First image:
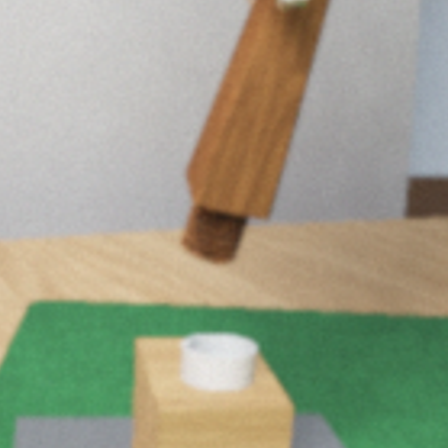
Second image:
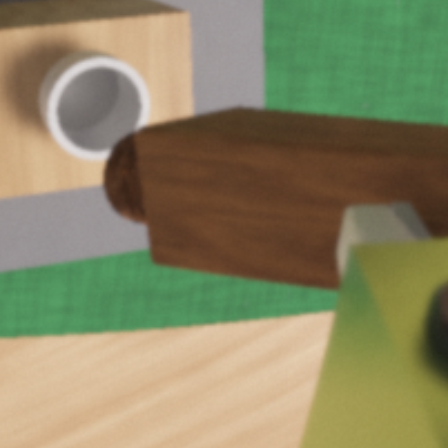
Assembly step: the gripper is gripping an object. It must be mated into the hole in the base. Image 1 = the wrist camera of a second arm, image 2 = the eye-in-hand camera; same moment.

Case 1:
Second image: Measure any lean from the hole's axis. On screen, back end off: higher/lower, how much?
Higher, 13°

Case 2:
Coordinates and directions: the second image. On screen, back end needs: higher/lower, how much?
Lower, 13°

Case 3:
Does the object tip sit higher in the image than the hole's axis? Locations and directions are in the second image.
No

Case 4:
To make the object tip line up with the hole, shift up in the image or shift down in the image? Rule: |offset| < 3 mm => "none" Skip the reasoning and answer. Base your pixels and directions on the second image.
Up
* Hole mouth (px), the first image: (219, 345)
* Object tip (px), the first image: (207, 249)
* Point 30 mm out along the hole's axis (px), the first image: (225, 238)
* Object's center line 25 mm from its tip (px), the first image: (235, 166)
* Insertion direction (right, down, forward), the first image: [-0.03, 0.94, 0.33]
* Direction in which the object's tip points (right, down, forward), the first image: [-0.26, 0.80, 0.54]
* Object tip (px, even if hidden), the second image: (141, 176)
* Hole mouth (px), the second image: (99, 109)
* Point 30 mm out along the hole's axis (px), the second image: (147, 154)
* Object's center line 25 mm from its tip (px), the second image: (235, 188)
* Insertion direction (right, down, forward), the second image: [-0.25, -0.19, 0.95]
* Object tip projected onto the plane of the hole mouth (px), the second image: (99, 132)
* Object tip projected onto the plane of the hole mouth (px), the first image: (202, 345)
